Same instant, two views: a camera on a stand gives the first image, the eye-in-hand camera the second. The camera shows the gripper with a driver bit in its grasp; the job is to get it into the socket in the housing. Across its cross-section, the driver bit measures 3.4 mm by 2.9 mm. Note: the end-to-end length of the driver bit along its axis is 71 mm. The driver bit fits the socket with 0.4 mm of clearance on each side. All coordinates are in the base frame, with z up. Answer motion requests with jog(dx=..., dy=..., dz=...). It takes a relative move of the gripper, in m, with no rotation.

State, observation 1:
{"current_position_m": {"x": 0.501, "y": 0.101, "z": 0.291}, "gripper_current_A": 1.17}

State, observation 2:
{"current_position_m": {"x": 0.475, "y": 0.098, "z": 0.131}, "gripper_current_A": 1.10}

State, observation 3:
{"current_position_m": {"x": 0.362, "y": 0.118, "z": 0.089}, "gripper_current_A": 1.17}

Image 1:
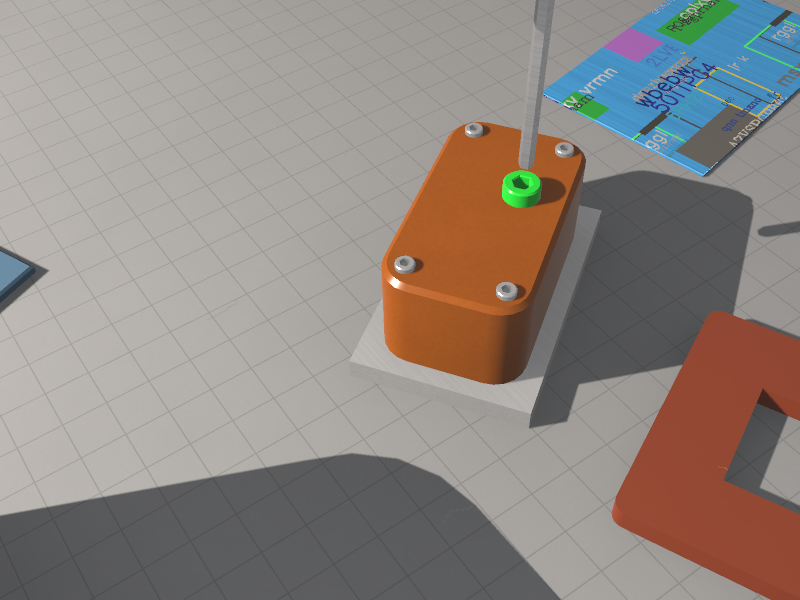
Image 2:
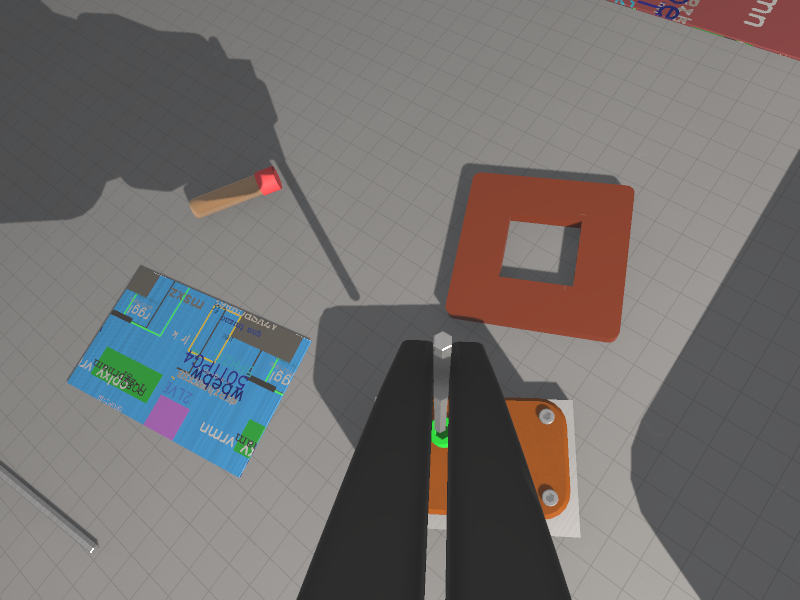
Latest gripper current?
1.17 A
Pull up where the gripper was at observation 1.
{"x": 0.501, "y": 0.101, "z": 0.291}
